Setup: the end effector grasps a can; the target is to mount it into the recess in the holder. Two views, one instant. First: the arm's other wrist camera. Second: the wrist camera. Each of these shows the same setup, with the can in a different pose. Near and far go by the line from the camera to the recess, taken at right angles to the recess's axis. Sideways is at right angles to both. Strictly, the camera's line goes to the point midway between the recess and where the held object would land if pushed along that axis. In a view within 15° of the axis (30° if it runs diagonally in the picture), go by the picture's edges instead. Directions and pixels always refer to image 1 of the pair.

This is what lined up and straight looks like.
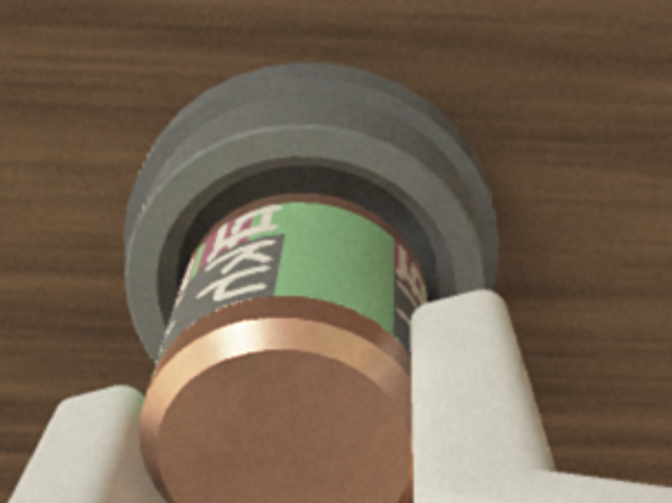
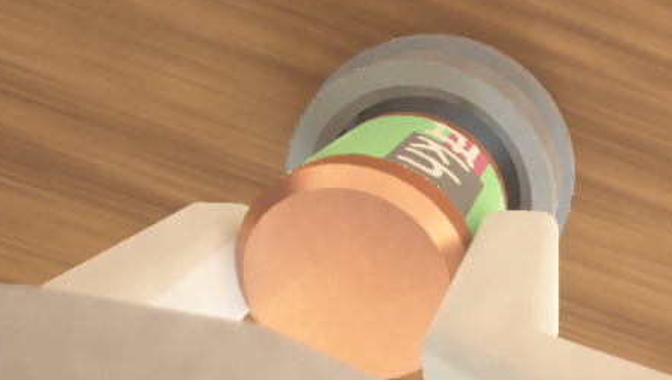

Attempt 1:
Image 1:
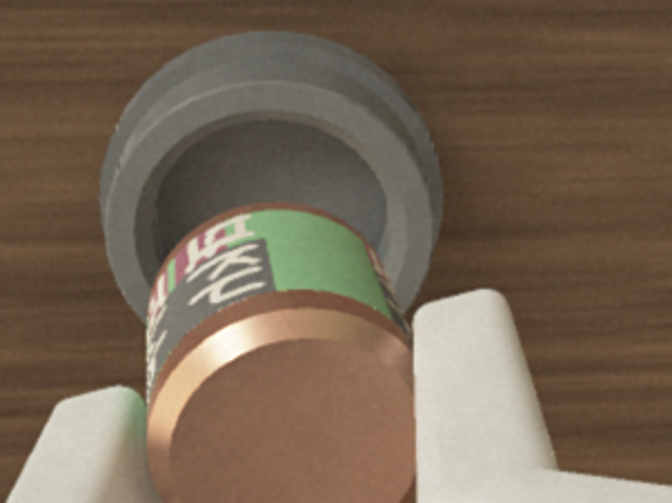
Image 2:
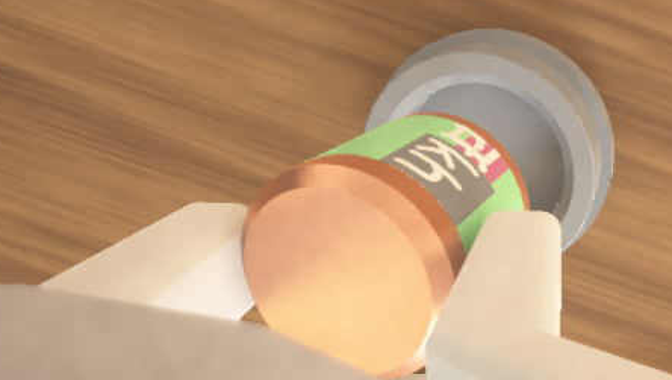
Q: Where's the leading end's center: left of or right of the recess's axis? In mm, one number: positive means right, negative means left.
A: 0
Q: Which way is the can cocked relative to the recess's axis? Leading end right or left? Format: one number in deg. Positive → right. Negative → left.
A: -6
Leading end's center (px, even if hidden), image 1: (270, 306)
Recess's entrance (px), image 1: (272, 237)

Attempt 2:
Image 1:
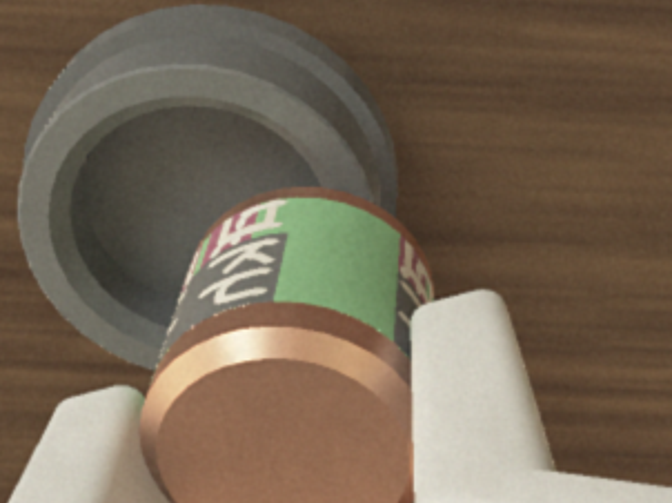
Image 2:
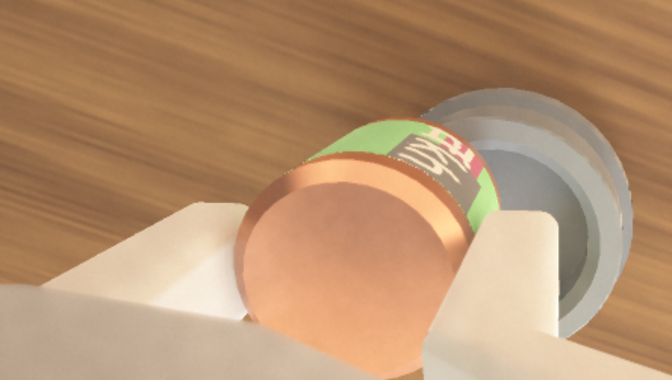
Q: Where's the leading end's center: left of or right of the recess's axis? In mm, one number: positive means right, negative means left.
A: 14
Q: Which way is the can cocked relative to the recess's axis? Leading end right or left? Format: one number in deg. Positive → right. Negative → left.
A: 1
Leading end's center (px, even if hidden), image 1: (313, 283)
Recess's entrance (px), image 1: (198, 233)

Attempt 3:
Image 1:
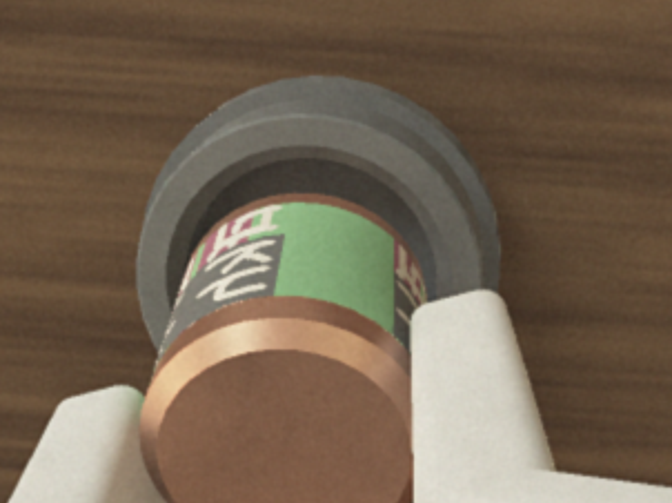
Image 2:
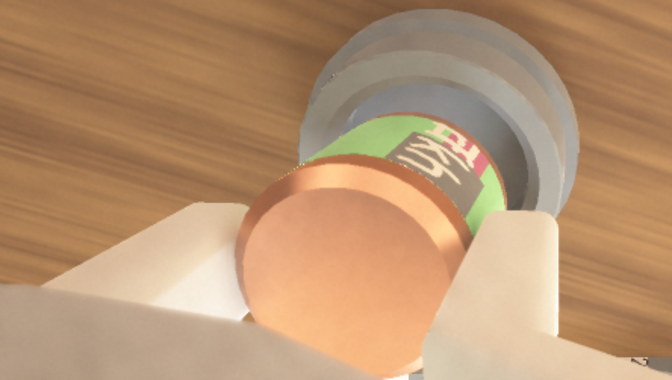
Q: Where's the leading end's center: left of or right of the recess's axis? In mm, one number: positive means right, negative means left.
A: 0
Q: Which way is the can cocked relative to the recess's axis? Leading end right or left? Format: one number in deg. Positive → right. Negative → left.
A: -8
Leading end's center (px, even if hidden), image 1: (306, 293)
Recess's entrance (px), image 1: (308, 286)

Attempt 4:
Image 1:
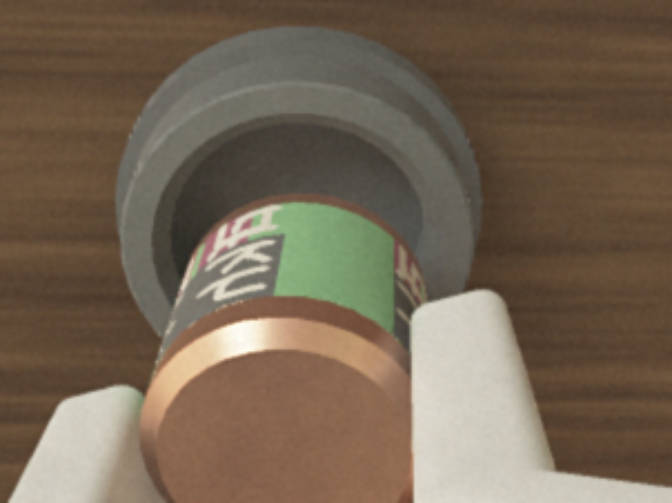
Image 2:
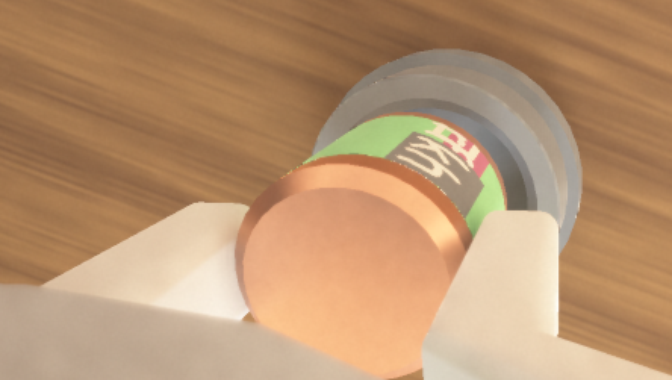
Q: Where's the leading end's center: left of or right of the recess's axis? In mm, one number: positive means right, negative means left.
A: 1
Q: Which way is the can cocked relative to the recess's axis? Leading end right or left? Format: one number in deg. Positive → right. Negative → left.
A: 3
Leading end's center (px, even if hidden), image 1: (306, 293)
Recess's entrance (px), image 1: (299, 248)

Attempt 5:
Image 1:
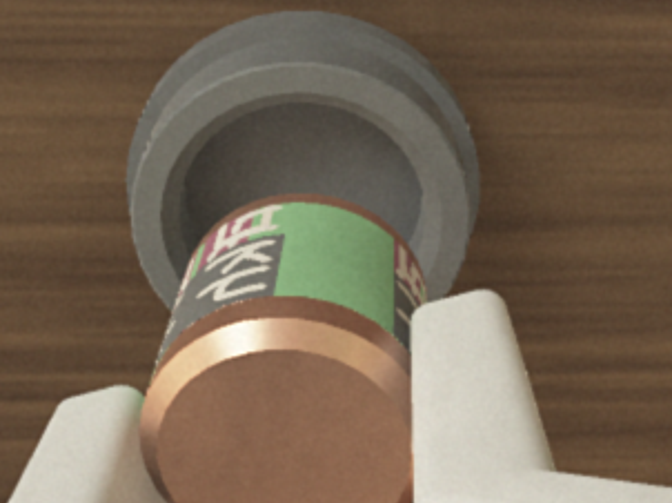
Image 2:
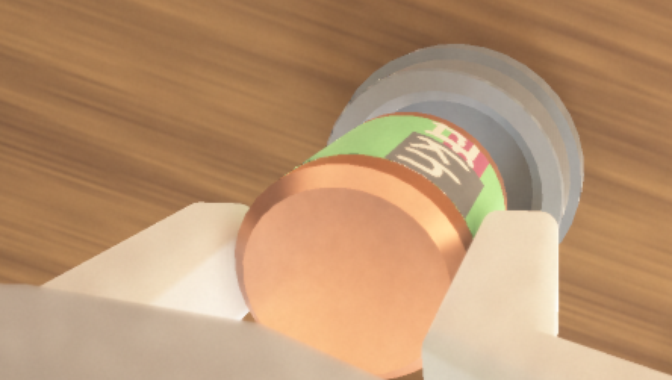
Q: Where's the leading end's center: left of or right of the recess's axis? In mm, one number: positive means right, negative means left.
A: 1
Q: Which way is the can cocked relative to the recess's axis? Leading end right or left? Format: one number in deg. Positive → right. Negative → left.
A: 2
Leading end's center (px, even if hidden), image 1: (306, 293)
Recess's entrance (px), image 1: (302, 224)
